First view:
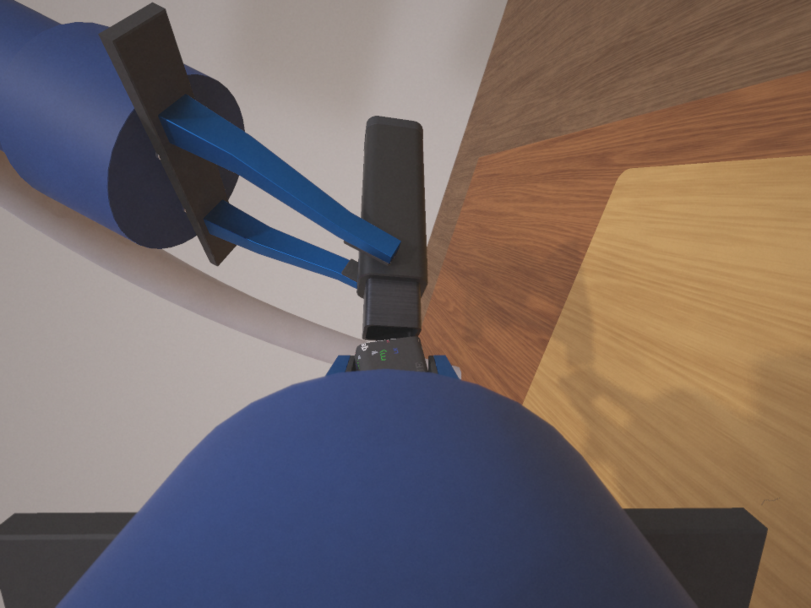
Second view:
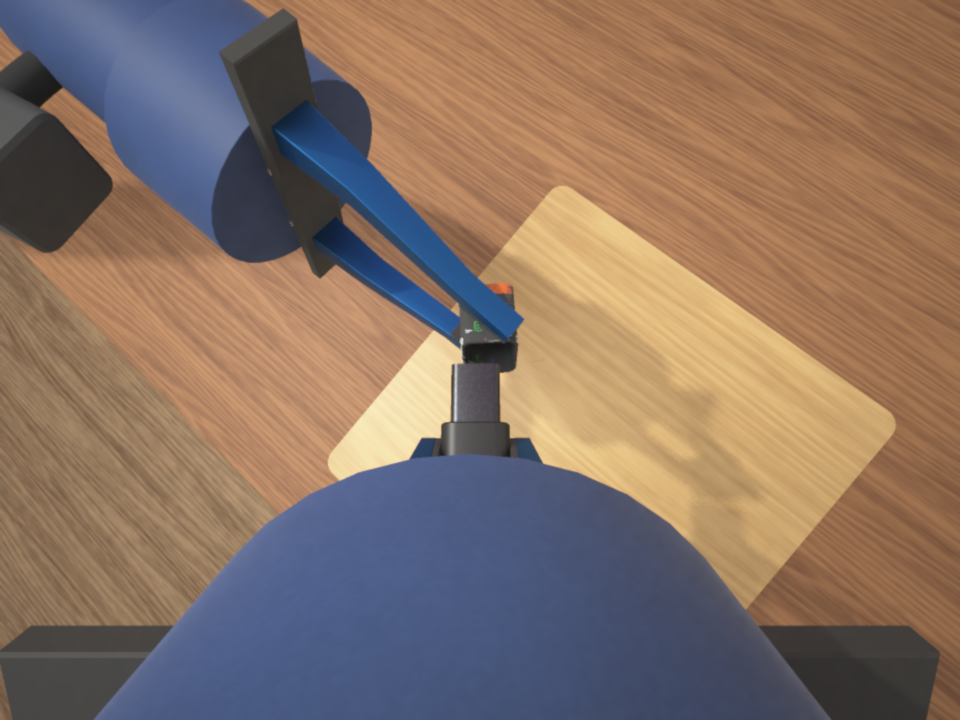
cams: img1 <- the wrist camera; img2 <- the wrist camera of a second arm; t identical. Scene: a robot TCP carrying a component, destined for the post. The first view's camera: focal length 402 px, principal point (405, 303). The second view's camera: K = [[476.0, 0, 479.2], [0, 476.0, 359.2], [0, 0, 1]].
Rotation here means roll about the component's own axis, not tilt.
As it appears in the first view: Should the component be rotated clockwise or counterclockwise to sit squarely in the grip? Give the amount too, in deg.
Counterclockwise, 9.6°
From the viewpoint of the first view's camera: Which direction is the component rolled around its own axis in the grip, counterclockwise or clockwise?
Clockwise
